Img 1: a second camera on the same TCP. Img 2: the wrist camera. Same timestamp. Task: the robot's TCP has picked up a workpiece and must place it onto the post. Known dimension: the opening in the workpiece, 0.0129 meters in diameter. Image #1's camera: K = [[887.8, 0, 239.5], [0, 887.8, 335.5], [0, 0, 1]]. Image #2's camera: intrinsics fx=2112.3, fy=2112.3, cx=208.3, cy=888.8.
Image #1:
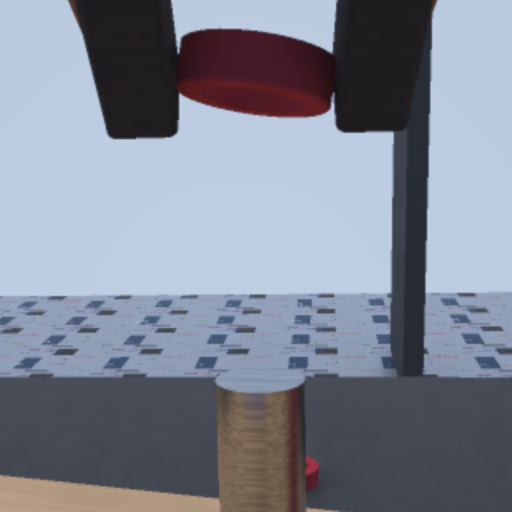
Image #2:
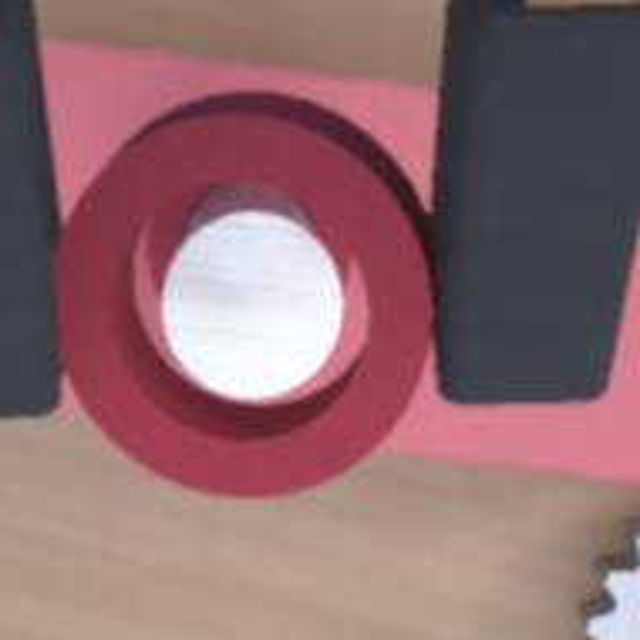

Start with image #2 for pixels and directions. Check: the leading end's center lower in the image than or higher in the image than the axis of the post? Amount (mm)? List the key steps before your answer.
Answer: Leading end at x=255, y=283, post at x=252, y=306
Gap along the axis ≈ 36.8 mm
Pushed straight on, it lands at x=252, y=236
Its miss has a component of 69.4 px toward the top of the picture
Scale that way ≈ 15.21 px/mm
Offset = 69.4 / 15.21 = 4.6 mm
So: Higher, 4.6 mm
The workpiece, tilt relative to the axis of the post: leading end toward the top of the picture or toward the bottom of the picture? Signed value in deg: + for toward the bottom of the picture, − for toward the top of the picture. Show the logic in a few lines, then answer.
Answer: Leading end at x=255, y=283
10 mm back along its center line: x=224, y=342
If it were straight, that would be at x=257, y=301
The difference has a component of 42.2 px toward the bottom of the picture
At about 21.72 px/mm, that's 42.2 / 21.72 = 1.9 mm
Its tail end leans asin(1.9 / 10) = 11° that way, so its leading end points toward the top of the picture
So: -11
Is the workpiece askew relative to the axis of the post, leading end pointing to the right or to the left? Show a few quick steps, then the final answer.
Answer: Leading end at x=255, y=283
10 mm back along its center line: x=224, y=342
If it were straight, that would be at x=257, y=301
The difference has a component of 32.6 px to the left
At about 21.08 px/mm, that's 32.6 / 21.08 = 1.5 mm
Its tail end leans asin(1.5 / 10) = 9° that way, so its leading end points to the right
So: Right
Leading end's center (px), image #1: x=252, y=100
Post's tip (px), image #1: x=260, y=379
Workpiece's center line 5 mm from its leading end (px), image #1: x=258, y=58
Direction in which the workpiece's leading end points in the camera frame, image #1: [-0.14, 0.99, 0.06]
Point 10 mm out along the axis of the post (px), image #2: x=252, y=321
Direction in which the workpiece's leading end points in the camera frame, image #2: [0.17, -0.52, 0.83]
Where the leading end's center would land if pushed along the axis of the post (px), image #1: x=259, y=389
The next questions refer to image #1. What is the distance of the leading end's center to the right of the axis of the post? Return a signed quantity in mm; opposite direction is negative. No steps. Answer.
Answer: -0.2
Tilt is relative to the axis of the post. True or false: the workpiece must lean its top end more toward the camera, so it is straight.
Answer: True
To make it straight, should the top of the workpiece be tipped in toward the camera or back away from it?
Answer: It should be tipped 11 degrees in toward the camera.
